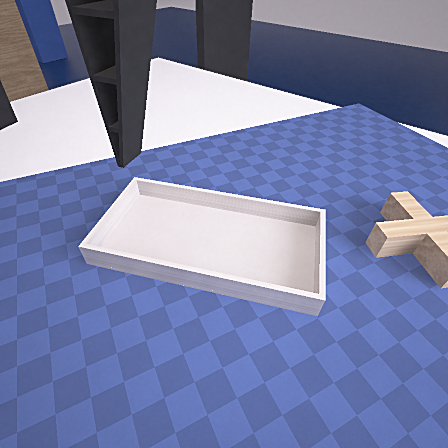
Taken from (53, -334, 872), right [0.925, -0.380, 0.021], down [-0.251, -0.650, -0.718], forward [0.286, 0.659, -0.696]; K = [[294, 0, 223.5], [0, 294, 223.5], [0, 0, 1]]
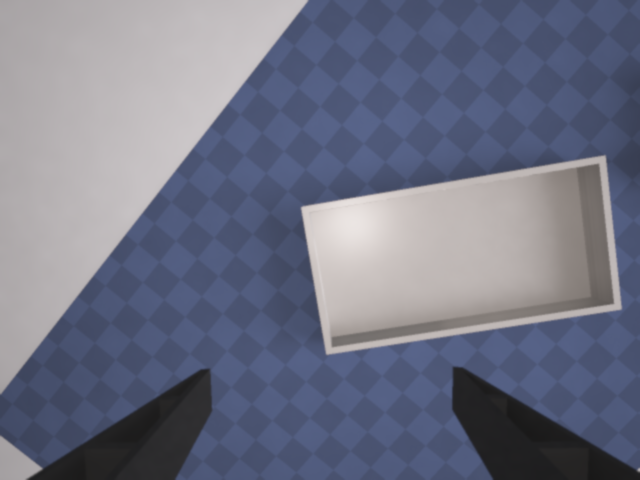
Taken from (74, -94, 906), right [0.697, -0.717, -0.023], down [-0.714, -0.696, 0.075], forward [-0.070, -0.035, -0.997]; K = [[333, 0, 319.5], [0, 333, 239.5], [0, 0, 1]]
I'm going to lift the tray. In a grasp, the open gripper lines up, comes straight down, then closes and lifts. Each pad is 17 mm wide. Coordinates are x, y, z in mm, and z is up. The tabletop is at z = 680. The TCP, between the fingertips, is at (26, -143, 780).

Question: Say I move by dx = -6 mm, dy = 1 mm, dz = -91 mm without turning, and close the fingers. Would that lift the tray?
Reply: No.

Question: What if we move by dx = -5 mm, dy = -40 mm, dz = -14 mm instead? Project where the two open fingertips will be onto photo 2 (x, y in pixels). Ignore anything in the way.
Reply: (280, 441) and (495, 441)

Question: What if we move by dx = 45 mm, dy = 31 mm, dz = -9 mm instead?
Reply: (236, 253) and (470, 249)

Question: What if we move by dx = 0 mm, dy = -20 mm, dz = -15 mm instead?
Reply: (255, 402) and (471, 401)

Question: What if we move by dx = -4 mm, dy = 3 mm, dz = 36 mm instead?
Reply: (152, 456) and (480, 455)

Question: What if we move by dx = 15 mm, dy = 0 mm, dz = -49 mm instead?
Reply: (261, 323) and (438, 321)

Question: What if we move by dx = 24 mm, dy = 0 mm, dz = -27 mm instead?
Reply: (264, 325) and (466, 323)

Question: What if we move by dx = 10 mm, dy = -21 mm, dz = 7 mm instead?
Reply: (264, 419) and (520, 418)

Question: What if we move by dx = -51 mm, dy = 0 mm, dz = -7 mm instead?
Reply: (137, 462) and (359, 461)
